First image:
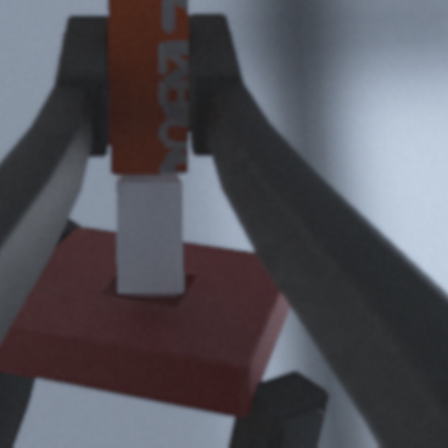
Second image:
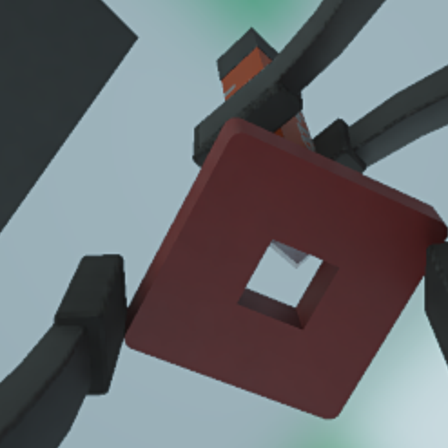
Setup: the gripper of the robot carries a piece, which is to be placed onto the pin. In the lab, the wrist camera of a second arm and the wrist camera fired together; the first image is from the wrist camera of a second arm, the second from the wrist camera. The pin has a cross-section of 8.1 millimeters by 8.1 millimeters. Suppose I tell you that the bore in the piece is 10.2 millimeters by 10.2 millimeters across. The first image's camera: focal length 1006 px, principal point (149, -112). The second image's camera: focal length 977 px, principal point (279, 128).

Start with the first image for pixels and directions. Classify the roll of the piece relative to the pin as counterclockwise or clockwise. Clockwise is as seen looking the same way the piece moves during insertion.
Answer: counterclockwise
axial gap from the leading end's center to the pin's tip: 2.2 mm
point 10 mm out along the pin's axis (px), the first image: (150, 358)
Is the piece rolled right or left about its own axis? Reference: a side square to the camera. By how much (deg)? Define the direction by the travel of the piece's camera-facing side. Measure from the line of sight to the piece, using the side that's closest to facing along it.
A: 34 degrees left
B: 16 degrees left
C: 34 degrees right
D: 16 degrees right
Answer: B
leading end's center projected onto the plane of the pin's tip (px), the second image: (278, 255)
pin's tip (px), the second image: (298, 238)
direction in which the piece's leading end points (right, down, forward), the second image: [-0.16, -0.34, 0.93]
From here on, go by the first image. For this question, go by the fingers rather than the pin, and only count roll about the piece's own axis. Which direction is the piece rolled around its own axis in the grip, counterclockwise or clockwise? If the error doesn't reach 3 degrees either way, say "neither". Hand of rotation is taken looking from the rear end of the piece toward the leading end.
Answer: clockwise
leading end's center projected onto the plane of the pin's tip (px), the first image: (149, 269)
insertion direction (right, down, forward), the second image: [-0.13, -0.43, 0.90]
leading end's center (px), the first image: (149, 284)
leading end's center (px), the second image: (280, 264)
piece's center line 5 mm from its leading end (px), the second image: (287, 282)
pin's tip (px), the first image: (150, 283)
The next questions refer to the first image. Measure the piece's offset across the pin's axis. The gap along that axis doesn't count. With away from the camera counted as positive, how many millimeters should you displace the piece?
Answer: -3.8 mm
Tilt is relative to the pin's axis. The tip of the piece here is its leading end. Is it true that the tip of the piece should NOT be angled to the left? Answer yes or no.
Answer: no
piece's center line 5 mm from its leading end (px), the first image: (148, 322)
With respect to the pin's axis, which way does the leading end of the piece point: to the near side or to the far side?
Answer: far side
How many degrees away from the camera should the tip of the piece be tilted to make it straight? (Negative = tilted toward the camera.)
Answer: -5°
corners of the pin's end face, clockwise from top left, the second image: (268, 239), (300, 211), (329, 237), (297, 264)
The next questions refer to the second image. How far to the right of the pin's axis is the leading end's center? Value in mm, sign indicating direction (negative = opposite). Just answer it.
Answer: -3.3
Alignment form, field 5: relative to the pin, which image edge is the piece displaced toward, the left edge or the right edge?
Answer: Left edge
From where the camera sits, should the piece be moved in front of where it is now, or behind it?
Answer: in front
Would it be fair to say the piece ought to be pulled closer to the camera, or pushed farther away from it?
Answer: pulled
